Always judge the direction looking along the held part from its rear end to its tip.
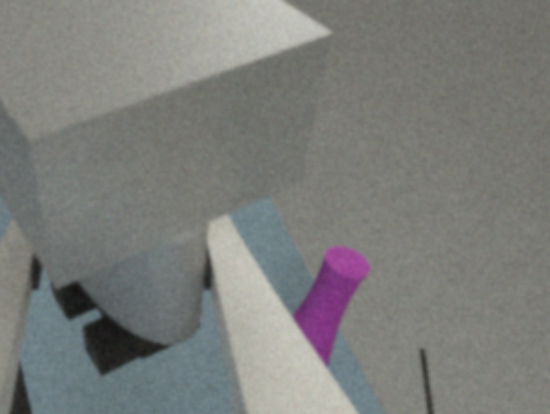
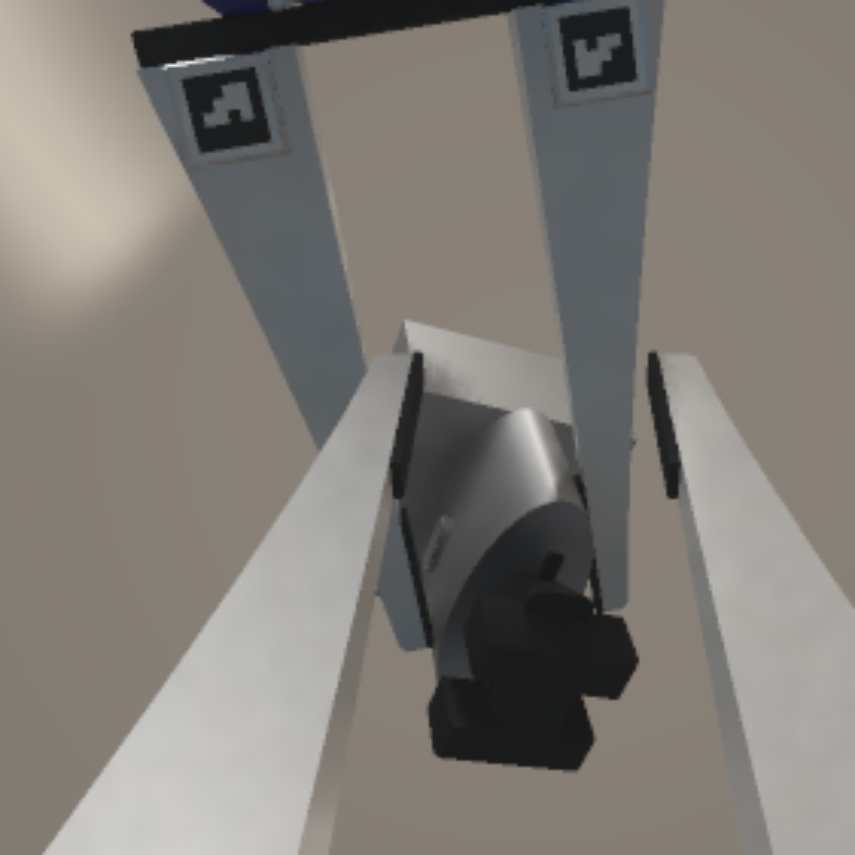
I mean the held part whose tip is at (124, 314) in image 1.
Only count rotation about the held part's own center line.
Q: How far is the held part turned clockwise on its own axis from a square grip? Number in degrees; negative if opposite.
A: -28
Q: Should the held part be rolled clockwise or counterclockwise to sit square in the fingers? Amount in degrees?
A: clockwise, 28°
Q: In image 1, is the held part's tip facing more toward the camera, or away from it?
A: away
